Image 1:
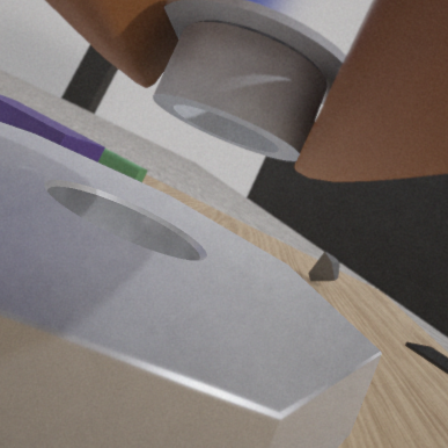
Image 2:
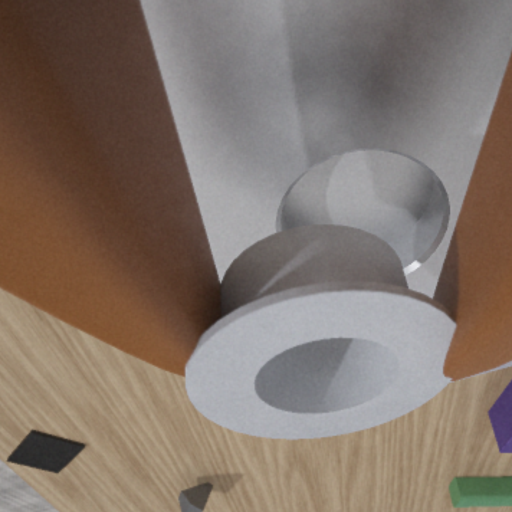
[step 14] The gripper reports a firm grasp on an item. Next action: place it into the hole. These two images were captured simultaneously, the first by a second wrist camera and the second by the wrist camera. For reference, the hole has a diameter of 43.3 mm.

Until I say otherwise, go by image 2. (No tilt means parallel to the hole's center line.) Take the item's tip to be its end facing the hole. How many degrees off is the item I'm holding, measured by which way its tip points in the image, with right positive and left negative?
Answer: -3°

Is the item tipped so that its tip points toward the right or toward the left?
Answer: Its tip points toward the left.

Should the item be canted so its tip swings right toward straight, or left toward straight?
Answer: Right

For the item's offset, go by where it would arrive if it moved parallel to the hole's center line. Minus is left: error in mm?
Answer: -13.7 mm

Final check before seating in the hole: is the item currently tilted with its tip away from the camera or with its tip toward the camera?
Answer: It is tilted with its tip 5° toward the camera.

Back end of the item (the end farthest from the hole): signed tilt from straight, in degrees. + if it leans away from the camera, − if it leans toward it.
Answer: 5°

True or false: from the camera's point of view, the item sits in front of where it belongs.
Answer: True

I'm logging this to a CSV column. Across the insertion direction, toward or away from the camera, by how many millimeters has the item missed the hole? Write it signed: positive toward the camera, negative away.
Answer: 10.3
